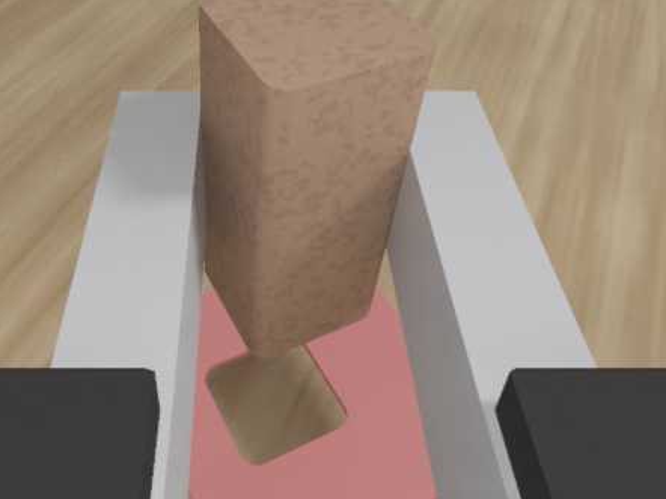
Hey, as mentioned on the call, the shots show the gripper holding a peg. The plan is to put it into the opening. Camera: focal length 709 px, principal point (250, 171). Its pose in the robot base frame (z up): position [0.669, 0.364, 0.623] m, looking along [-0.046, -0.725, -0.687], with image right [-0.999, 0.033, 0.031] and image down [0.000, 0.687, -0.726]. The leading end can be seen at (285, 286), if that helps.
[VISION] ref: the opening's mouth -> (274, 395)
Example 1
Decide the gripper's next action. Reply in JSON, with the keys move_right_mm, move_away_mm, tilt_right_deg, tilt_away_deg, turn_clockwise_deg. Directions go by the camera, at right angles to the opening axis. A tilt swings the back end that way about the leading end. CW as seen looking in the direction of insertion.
{"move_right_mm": 0.2, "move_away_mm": 0.3, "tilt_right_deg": 0, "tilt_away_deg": 0, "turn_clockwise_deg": 0}
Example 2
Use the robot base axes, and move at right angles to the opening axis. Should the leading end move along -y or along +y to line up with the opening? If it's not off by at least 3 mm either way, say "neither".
neither
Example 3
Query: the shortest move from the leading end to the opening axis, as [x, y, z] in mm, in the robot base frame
[-0.2, -0.2, 0.0]
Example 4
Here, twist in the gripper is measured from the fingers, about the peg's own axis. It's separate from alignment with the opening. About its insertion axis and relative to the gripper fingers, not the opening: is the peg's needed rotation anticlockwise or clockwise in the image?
clockwise
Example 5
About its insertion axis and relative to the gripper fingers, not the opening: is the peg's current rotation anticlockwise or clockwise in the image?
anticlockwise
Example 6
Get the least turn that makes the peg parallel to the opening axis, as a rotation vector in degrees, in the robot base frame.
[0, 0, 0]
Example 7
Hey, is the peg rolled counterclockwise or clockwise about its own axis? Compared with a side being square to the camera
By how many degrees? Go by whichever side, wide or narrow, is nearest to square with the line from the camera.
Counterclockwise, 33.1°
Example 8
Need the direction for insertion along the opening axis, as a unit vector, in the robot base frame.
[0.00, 0.00, -1.00]
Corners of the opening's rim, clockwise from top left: (199, 371), (297, 330), (353, 421), (248, 471)
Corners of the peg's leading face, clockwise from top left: (199, 261), (309, 222), (376, 313), (255, 364)
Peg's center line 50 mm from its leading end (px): (312, 33)
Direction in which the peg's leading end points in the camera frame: [-0.03, 0.73, 0.69]
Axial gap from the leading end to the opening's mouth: 0.037 m
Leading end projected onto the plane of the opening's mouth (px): (273, 396)
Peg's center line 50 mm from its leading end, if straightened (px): (312, 33)
